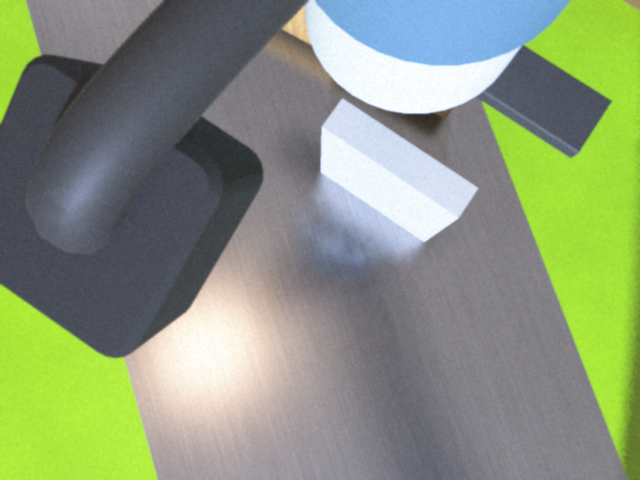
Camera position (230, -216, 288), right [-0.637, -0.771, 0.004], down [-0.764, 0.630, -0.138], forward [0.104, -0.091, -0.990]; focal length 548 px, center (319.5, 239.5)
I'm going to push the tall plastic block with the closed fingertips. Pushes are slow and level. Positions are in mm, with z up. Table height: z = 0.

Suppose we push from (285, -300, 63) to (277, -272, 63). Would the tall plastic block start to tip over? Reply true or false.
true
